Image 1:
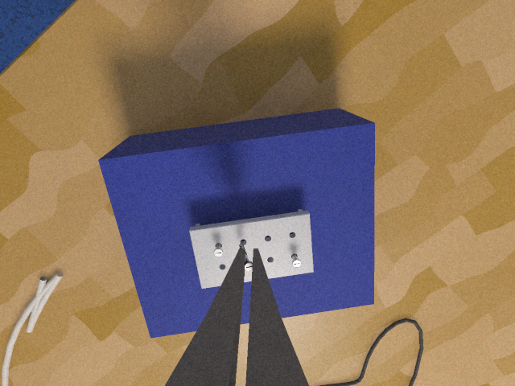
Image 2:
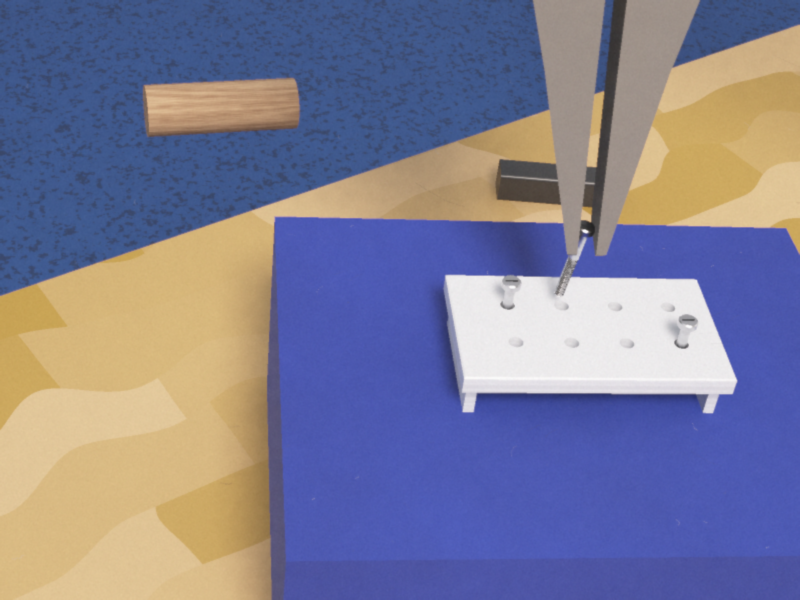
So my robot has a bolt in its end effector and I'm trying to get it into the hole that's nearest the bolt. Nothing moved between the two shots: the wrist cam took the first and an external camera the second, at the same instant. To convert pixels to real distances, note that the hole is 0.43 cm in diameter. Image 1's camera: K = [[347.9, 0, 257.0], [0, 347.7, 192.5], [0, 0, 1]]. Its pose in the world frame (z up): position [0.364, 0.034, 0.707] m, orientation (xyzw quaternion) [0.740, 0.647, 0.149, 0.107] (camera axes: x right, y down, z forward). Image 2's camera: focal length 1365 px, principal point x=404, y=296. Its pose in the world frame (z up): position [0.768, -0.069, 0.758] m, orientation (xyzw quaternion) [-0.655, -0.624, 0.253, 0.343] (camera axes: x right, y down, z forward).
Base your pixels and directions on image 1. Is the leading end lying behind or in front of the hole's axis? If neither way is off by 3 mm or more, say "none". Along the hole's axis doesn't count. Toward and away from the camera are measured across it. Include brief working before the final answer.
Image 1: leading end at x=241, y=245, hole at x=243, y=242
Image 2: leading end at x=558, y=293, hole at x=561, y=305
Let g be the gap along the axis, d the offset away from image 1's camera, and s the offset to the right in image 1
s ≈ -1.5 mm
In image 1 it looks 1.9 mm out along the axis: 0.48 g + 0.88 d + 0.01 s = 1.9
In image 2 it looks 3.2 mm out along the axis: 0.78 g - 0.61 d + 0.16 s = 3.2
Solving: g = 4.3 mm, d = -0.2 mm
So: none
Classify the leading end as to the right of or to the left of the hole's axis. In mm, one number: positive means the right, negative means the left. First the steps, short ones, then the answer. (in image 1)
Leading end at x=241, y=245, hole at x=243, y=242
Gap along the axis ≈ 4.3 mm
Pushed straight in, it lands at x=241, y=242
Its miss has a component of 2.3 px to the left
Scale that way ≈ 1.56 px/mm
Offset = 2.3 / 1.56 = 1.5 mm
So: -1.5
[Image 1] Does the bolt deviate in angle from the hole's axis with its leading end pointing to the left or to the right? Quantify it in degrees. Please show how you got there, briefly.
Leading end at x=241, y=245
20 mm back along its center line: x=247, y=262
If it were straight, that would be at x=242, y=262
The difference has a component of 4.6 px to the right
At about 1.73 px/mm, that's 4.6 / 1.73 = 2.7 mm
Its rear end leans asin(2.7 / 20) = 8° that way, so its leading end points to the left
So: 8° left
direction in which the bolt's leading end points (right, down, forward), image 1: [-0.21, -0.35, 0.91]
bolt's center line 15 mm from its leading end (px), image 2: x=574, y=253
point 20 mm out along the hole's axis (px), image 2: x=573, y=251
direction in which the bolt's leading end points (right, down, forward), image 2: [-0.23, 0.75, 0.63]
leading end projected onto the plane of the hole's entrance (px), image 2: x=556, y=305
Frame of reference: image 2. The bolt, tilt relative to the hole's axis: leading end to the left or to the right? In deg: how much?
8° left
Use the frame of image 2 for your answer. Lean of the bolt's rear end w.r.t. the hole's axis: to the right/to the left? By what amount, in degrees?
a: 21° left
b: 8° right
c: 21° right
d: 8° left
b
